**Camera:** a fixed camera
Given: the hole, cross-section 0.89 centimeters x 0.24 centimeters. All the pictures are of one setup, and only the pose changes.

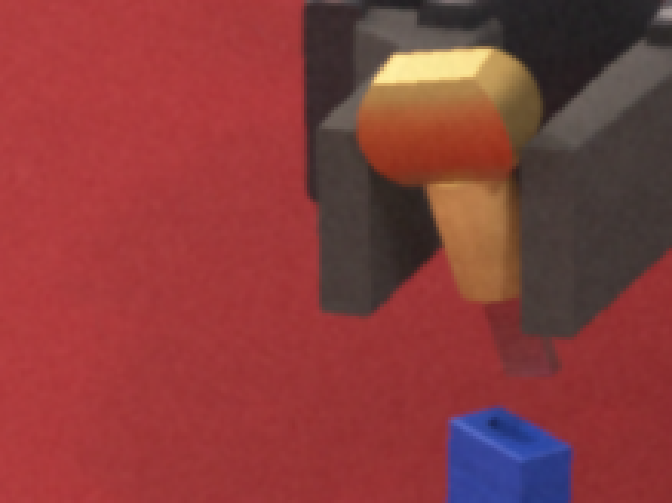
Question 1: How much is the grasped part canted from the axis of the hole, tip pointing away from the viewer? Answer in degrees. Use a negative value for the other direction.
7
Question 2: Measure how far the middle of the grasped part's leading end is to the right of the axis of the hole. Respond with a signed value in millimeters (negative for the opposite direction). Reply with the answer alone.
2.3
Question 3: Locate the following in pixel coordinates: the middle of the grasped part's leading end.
(531, 374)

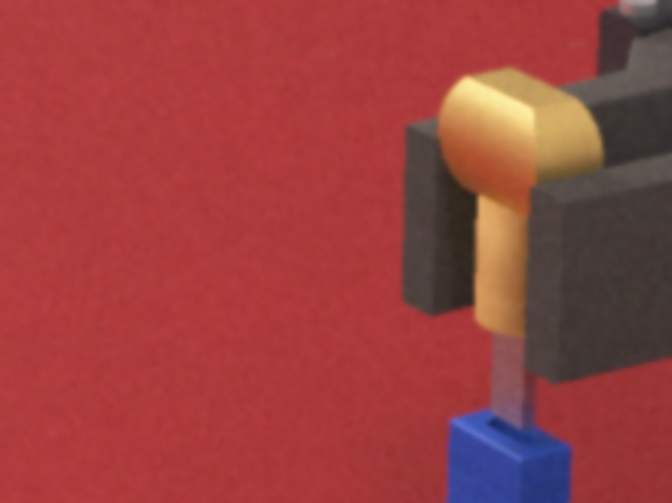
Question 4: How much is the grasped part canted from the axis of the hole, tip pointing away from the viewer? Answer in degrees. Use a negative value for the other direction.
0
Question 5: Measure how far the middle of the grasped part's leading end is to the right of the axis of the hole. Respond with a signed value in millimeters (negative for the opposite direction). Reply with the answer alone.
0.0
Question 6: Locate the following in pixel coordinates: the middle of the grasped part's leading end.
(510, 419)

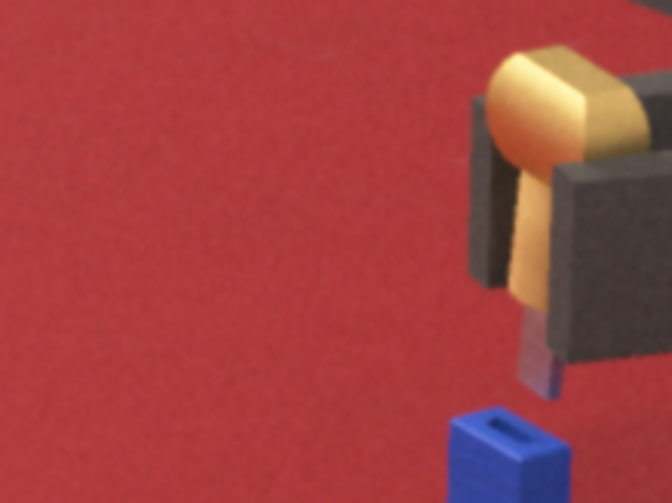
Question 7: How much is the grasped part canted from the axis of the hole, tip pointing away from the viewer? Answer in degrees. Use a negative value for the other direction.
5
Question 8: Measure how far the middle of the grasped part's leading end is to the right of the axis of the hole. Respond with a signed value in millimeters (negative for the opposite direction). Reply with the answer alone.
2.9
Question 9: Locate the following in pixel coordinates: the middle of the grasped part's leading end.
(536, 388)

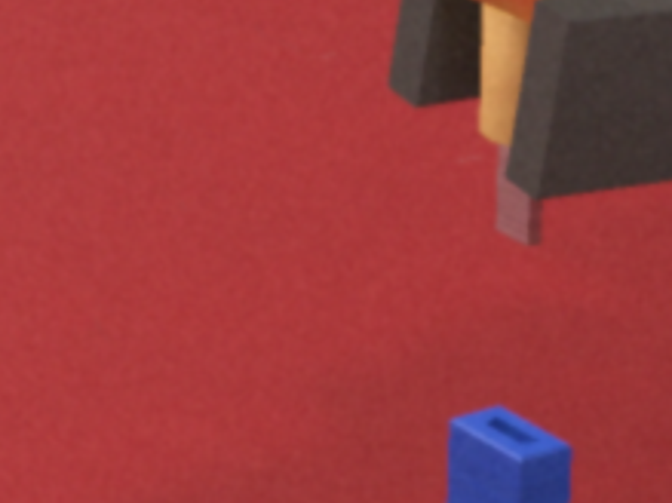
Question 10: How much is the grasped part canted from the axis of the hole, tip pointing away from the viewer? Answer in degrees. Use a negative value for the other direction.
0
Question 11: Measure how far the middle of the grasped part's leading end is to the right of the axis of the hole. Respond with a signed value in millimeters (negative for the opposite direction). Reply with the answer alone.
0.0
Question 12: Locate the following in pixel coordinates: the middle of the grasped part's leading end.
(516, 236)
